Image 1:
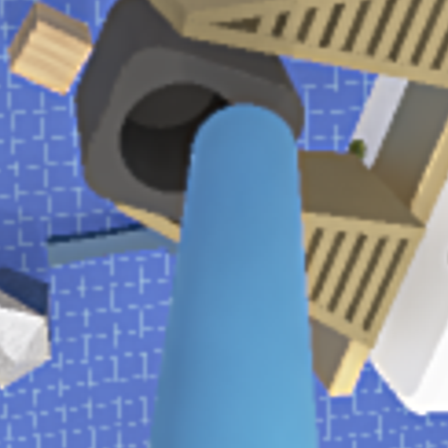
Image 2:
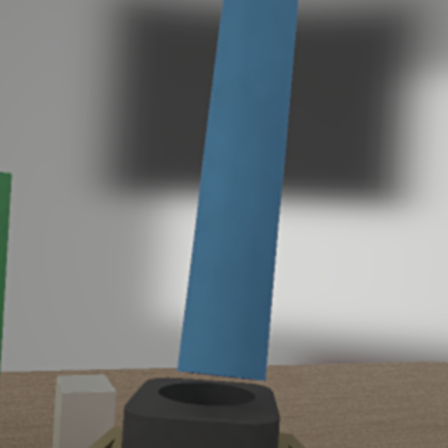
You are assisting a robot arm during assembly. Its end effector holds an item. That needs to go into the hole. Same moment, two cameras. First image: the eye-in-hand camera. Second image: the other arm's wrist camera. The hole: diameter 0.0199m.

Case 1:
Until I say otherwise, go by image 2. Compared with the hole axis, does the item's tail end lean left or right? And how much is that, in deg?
3° right
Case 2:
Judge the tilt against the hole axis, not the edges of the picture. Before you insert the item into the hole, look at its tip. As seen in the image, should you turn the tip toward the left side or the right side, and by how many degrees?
The right side, 3 degrees
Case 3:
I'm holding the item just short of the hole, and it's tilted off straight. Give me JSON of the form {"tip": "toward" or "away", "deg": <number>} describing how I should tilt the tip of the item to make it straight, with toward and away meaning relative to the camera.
{"tip": "away", "deg": 12}
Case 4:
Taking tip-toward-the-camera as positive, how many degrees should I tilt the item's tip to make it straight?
-12 degrees
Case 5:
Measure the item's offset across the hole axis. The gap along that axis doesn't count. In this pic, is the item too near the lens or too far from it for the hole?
Too near
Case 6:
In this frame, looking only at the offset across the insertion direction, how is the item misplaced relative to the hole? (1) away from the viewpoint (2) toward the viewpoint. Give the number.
2
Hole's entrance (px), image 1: (180, 139)
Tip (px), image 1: (244, 154)
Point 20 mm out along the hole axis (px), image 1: (196, 197)
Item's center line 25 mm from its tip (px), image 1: (242, 214)
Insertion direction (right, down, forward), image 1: [-0.18, -0.37, 0.91]
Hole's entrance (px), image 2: (206, 393)
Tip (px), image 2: (221, 376)
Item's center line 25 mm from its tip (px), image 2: (234, 247)
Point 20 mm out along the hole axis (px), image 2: (212, 295)
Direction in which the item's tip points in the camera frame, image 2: [-0.11, 0.97, -0.24]
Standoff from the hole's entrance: 5.5 mm
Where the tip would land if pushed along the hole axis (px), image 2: (219, 405)
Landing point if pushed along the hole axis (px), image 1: (239, 139)
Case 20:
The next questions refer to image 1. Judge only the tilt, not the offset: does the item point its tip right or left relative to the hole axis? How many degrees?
8° right
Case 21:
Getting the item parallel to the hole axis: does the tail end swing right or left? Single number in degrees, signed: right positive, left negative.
8
